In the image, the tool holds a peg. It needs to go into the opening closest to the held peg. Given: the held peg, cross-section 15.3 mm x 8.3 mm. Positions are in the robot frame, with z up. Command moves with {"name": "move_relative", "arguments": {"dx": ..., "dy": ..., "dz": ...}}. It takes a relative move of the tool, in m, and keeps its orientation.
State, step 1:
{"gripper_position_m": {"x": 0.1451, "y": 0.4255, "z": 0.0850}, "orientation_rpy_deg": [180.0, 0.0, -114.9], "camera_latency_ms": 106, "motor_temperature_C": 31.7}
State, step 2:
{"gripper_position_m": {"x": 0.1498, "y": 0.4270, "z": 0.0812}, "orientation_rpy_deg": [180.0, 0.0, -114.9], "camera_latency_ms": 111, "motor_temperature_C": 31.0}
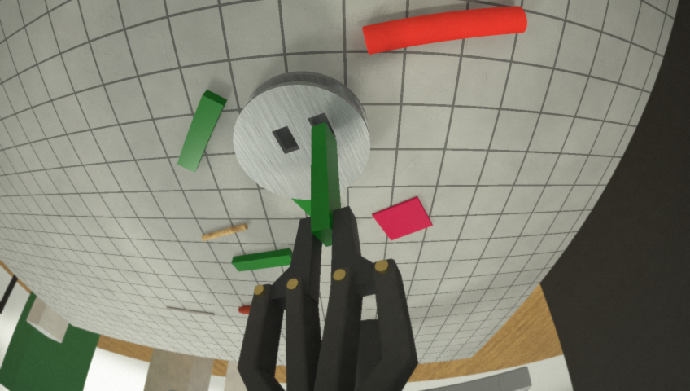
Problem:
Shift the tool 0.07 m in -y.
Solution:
{"name": "move_relative", "arguments": {"dx": 0.0000, "dy": -0.0700, "dz": 0.0000}}
